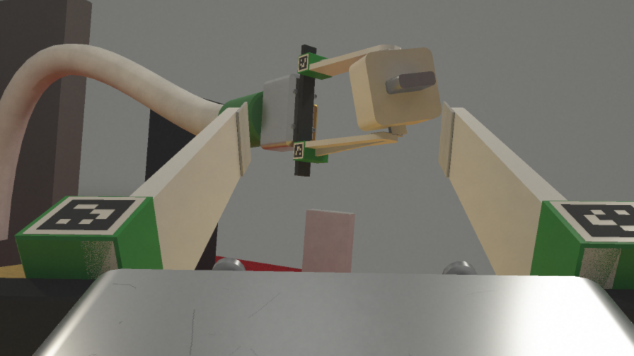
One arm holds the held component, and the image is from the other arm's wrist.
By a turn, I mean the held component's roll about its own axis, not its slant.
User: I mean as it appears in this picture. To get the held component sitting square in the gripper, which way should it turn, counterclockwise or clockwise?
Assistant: clockwise
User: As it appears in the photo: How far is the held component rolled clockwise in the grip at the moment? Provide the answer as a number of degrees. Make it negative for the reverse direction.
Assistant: -13
